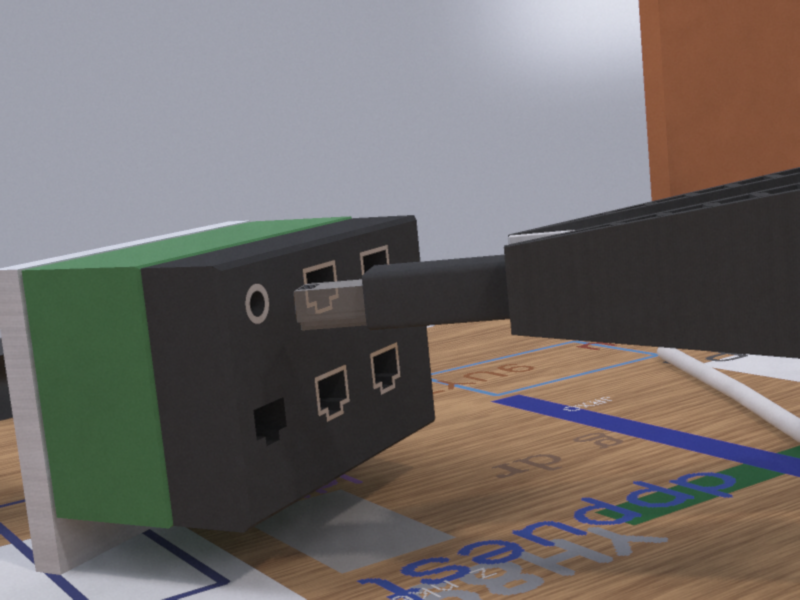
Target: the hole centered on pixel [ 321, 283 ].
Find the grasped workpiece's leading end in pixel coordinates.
(300, 303)

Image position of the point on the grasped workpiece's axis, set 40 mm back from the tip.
(487, 287)

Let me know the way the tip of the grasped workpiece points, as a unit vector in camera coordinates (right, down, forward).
[-0.99, 0.08, 0.13]

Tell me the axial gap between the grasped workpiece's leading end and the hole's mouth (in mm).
11.4 mm

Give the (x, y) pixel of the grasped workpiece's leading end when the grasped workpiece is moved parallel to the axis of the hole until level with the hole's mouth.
(256, 303)

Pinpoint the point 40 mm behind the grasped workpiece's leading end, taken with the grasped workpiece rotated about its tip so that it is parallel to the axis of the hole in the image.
(470, 300)

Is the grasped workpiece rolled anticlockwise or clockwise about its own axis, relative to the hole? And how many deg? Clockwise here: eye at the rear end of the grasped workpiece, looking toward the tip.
Clockwise, 1 degree

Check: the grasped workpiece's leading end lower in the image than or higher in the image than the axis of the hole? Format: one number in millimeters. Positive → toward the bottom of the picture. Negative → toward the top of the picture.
4.2

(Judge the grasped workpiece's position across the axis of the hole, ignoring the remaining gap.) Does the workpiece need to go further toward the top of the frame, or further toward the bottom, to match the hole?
Further toward the top

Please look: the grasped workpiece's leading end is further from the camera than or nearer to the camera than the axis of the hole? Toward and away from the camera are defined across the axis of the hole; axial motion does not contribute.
Nearer

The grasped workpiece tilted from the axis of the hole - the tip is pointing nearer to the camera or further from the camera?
Nearer

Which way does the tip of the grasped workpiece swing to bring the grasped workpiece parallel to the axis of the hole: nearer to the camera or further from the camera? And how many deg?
Further, 21 degrees
